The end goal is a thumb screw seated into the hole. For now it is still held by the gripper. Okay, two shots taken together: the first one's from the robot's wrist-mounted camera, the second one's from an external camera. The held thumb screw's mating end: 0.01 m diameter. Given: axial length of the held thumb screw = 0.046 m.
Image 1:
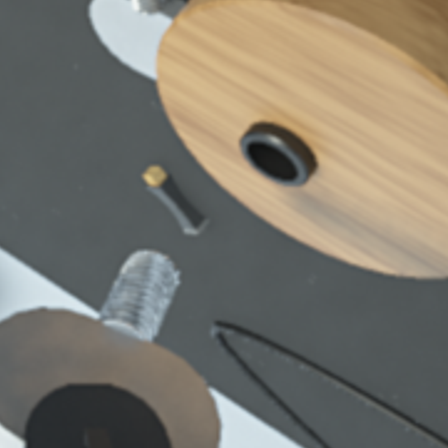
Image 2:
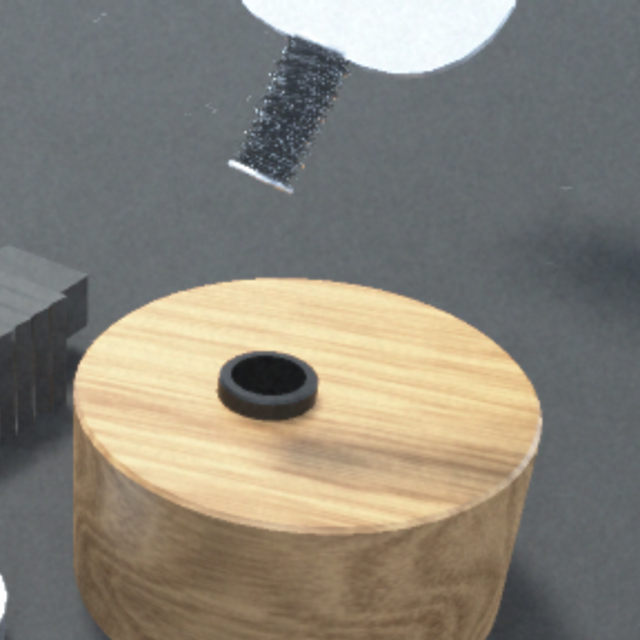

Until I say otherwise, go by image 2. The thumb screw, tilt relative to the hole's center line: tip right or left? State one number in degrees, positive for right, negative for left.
-21

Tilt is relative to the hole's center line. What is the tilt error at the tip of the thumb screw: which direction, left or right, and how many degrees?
Left, 21°

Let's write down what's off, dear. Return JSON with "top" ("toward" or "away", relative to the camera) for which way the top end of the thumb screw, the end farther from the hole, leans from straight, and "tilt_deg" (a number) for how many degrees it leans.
{"top": "away", "tilt_deg": 25}

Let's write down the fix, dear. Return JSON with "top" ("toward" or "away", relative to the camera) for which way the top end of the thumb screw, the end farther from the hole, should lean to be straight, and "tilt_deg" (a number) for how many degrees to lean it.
{"top": "toward", "tilt_deg": 25}
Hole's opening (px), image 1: x=271, y=161
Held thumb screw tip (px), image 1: x=152, y=270
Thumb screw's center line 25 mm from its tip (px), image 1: x=106, y=369
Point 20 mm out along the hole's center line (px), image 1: x=205, y=241
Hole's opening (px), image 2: x=268, y=375
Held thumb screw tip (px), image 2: x=259, y=180
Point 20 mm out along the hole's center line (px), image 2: x=280, y=252
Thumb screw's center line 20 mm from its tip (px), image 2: x=328, y=36
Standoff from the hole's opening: 30.2 mm
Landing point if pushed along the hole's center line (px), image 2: x=242, y=370
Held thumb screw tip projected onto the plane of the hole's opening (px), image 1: x=253, y=150

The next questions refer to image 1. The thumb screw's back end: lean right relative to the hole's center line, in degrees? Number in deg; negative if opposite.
11

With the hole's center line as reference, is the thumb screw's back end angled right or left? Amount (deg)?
Right, 11°
